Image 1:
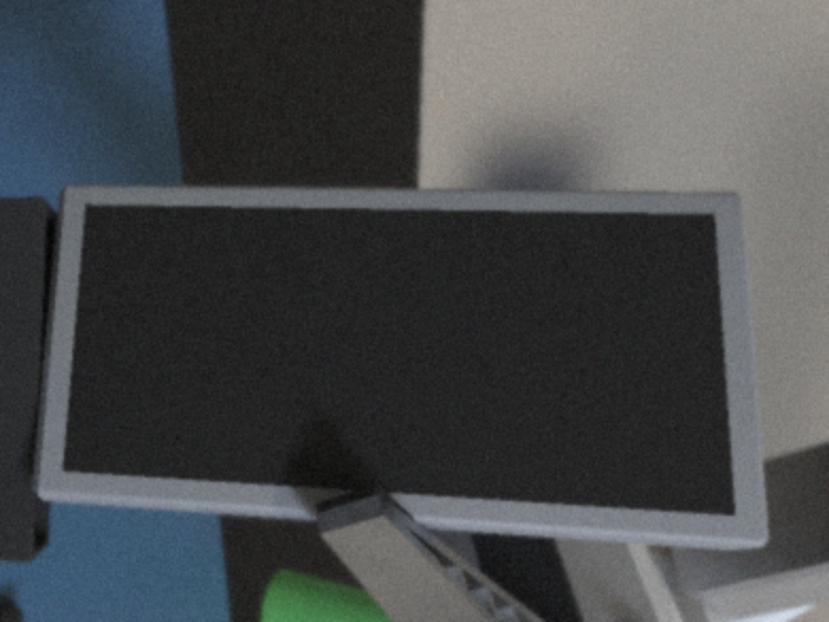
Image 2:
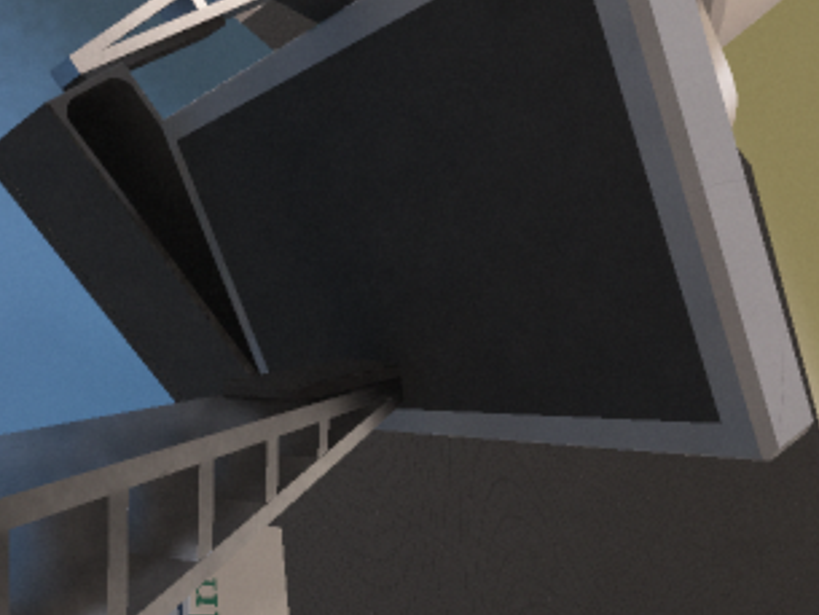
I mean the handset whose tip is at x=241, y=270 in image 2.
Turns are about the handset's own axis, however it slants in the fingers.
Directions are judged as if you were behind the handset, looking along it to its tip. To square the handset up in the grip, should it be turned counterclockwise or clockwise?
clockwise

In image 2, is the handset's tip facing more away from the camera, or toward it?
away

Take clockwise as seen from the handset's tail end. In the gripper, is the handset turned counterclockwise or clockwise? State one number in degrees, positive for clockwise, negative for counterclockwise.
-21

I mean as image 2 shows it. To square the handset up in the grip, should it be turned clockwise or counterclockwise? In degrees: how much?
clockwise, 21°
